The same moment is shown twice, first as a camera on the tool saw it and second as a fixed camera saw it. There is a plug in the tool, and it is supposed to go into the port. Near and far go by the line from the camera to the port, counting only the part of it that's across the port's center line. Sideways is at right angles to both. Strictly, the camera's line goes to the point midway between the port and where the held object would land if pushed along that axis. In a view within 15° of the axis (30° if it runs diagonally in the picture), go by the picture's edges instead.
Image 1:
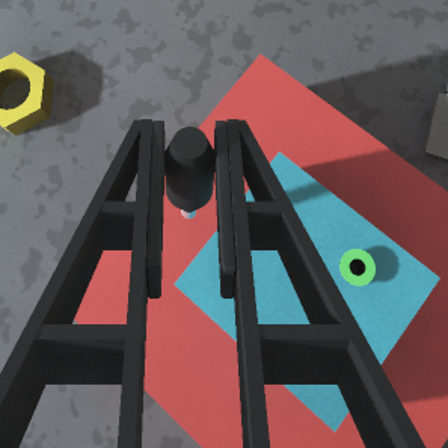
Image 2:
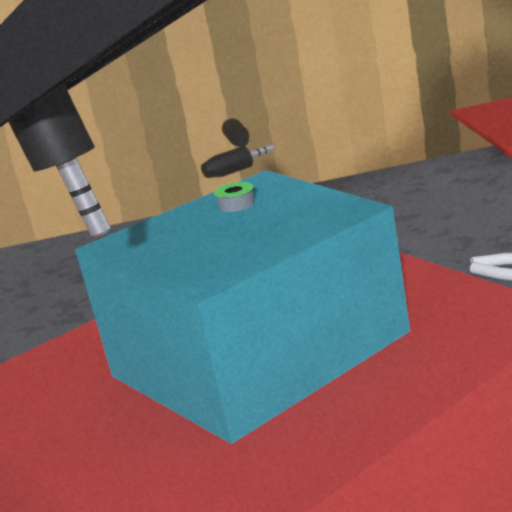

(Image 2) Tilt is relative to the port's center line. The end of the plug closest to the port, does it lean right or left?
It leans right.

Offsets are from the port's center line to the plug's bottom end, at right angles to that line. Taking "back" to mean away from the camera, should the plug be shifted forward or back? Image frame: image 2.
back

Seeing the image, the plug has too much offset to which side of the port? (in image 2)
The left

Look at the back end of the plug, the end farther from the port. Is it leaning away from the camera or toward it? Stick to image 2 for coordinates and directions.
Away

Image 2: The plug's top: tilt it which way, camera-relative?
Toward the camera.
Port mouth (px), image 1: (357, 267)
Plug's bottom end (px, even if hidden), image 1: (188, 212)
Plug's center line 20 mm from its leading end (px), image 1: (189, 176)
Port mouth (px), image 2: (233, 189)
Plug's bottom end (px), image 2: (101, 233)
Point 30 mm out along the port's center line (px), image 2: (203, 50)
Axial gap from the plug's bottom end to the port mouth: 9.0 mm
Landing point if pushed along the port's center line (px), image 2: (114, 280)
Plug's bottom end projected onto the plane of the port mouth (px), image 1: (192, 217)
